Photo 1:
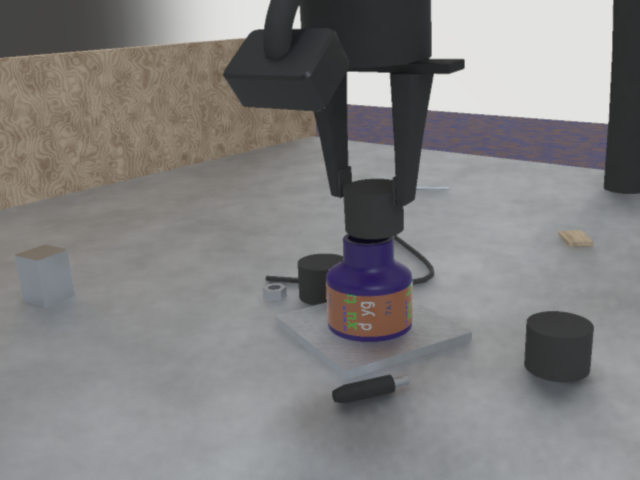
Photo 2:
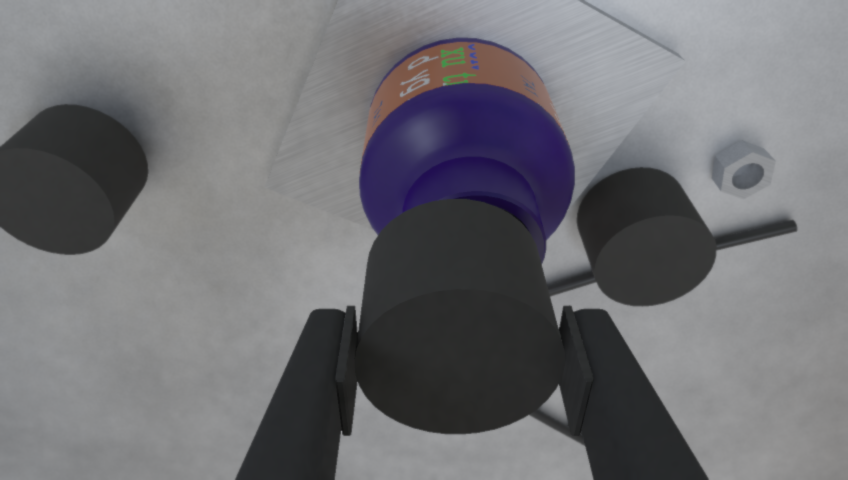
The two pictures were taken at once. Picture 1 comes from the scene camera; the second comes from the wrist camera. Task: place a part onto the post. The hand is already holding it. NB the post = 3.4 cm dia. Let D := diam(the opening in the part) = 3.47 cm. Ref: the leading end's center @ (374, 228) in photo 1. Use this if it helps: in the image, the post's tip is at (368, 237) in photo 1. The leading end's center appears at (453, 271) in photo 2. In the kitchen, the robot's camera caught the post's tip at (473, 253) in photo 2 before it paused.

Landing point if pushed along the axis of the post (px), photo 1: (374, 238)
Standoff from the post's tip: 6.5 mm
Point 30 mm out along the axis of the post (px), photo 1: (367, 193)
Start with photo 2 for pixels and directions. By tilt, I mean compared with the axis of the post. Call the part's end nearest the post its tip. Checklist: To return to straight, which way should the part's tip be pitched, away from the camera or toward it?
The tip should be pitched 2° toward the camera.
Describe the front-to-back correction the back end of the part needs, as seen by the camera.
Leaning away from the camera
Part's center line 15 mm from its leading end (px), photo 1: (373, 207)
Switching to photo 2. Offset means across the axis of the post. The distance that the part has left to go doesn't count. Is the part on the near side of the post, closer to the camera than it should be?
Yes
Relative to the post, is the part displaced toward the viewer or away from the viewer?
Toward the viewer
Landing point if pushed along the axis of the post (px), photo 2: (452, 253)
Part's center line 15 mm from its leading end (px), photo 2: (456, 317)
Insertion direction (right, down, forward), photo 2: [0.00, -0.61, 0.79]
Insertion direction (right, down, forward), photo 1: [0.04, 0.95, 0.31]
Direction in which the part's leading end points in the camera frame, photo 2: [0.00, -0.58, 0.81]
